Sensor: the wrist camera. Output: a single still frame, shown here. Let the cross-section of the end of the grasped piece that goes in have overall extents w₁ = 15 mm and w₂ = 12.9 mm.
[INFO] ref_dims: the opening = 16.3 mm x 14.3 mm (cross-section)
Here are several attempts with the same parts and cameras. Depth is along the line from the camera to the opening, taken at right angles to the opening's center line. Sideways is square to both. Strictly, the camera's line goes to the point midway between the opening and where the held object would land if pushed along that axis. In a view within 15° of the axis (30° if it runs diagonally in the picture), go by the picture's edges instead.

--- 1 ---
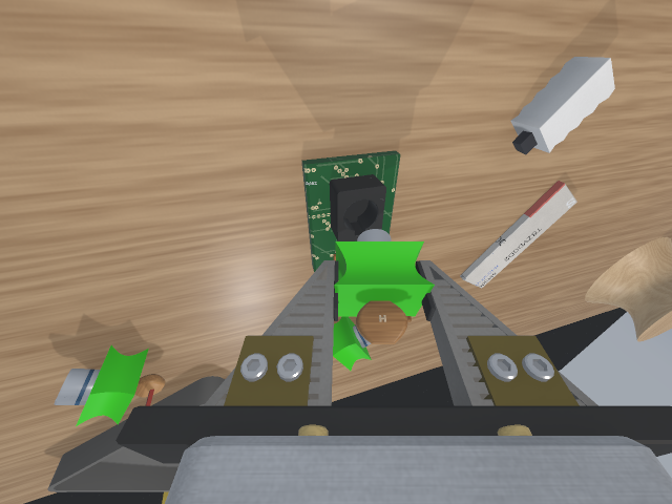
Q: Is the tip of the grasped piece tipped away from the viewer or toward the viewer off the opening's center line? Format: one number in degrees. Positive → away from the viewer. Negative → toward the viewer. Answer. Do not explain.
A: -5
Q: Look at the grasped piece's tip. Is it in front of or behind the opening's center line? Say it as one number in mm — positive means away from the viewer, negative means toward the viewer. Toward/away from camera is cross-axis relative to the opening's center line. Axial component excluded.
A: +5.2
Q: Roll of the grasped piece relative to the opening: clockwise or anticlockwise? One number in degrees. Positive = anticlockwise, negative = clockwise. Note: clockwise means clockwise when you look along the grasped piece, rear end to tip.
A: +2

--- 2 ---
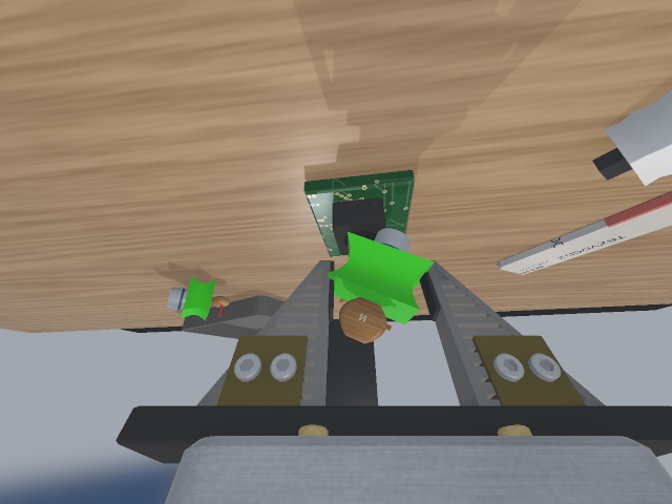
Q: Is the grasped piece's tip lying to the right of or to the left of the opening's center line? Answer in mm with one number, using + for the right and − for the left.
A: +12.9
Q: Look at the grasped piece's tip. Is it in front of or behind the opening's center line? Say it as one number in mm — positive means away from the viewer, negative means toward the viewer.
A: -4.3
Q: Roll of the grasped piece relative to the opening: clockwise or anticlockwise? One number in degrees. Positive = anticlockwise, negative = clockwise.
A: -5
